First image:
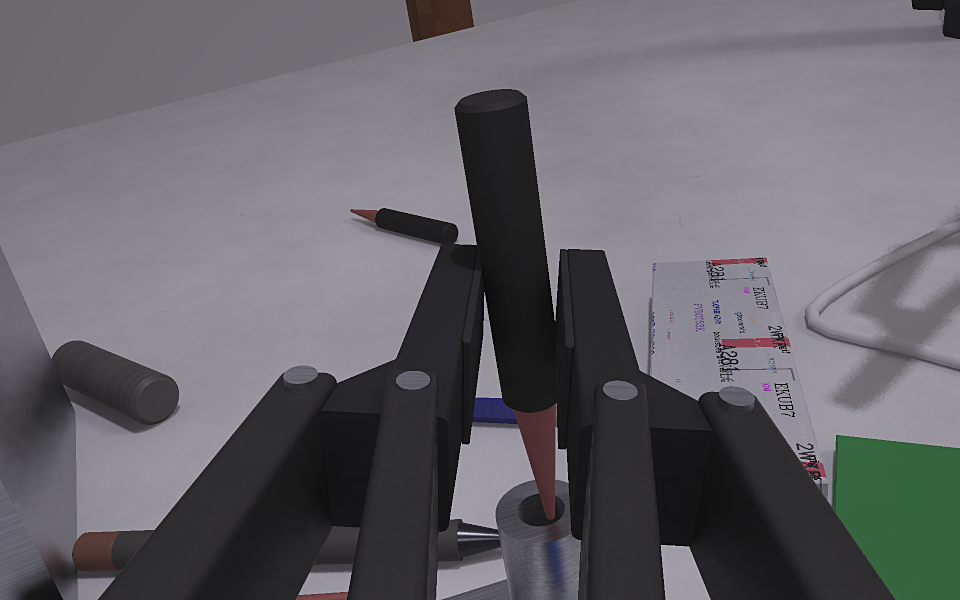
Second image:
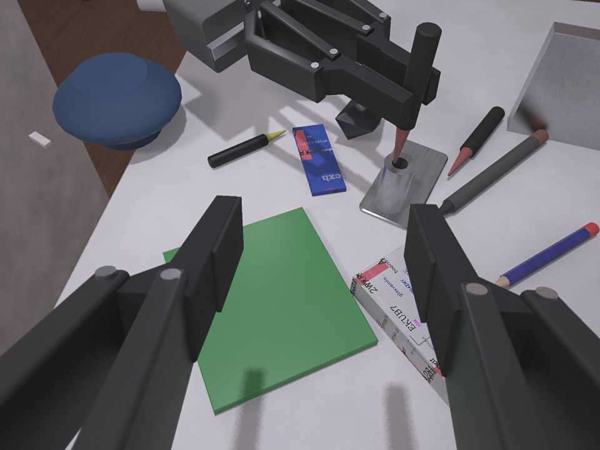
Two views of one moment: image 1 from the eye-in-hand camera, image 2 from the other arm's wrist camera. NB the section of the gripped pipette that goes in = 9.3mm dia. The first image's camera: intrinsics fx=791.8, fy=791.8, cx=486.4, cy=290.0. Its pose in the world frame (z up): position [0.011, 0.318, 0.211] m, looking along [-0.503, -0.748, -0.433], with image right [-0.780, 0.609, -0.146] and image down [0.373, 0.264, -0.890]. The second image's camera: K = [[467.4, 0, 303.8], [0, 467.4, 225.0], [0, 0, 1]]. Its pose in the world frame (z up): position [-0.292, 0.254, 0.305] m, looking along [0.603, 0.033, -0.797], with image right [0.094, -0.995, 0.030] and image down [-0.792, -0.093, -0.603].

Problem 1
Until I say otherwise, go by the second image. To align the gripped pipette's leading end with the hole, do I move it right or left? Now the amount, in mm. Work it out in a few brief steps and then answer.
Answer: Tip at x=394, y=162, hole at x=400, y=163
Gap along the axis ≈ 0.2 mm
Pushed straight in, it lands at x=394, y=162
Its miss has a component of 5.3 px left
Scale that way ≈ 1.55 px/mm
Offset = 5.3 / 1.55 = 3.4 mm
Answer: right, 3.4 mm
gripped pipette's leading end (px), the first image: x=550, y=516
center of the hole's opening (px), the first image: x=541, y=509
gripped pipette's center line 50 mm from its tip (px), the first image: x=522, y=319
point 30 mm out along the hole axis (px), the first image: x=524, y=398
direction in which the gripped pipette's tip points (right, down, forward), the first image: [0.15, 0.89, 0.43]
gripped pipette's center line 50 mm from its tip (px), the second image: x=411, y=99
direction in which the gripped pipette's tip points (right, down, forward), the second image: [-0.03, 0.60, 0.80]
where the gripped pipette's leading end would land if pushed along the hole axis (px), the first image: x=550, y=517
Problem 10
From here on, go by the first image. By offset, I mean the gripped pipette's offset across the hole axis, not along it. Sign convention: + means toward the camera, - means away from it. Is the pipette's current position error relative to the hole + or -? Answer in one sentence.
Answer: The error is +.
